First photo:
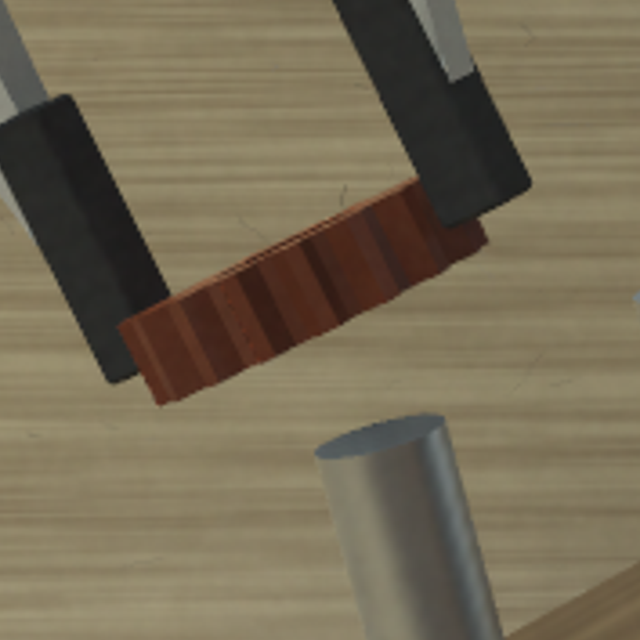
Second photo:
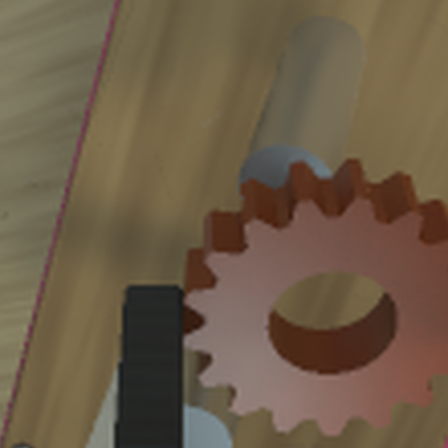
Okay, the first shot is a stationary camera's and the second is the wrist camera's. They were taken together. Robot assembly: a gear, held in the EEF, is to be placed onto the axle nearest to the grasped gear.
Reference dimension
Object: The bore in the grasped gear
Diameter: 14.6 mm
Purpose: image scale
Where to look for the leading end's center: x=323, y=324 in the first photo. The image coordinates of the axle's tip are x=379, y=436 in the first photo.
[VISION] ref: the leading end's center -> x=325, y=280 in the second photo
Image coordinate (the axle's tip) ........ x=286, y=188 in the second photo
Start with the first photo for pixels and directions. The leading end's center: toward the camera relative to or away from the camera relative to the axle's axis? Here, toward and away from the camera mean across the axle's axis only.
Away
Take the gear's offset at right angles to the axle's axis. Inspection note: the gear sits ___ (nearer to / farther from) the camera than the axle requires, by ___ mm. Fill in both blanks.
Farther from, 8.5 mm
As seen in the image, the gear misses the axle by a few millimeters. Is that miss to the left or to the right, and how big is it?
To the left, 2.2 mm
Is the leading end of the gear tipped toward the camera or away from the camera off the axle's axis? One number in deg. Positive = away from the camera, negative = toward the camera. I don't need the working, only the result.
-7
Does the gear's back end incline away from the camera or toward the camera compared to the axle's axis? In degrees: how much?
Away, 7°
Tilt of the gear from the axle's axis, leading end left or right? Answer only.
Right
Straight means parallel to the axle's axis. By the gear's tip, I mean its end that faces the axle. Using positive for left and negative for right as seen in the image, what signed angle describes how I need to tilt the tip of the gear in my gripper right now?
11°
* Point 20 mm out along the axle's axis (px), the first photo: x=320, y=221
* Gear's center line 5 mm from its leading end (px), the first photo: x=299, y=274
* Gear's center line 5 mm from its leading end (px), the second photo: x=329, y=307
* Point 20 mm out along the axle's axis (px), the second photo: x=258, y=284
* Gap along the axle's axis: 9.6 mm
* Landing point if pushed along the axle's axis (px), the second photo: x=334, y=235
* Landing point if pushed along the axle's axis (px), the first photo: x=351, y=424
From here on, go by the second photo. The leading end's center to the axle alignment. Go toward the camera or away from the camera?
Toward
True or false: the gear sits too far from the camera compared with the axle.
True
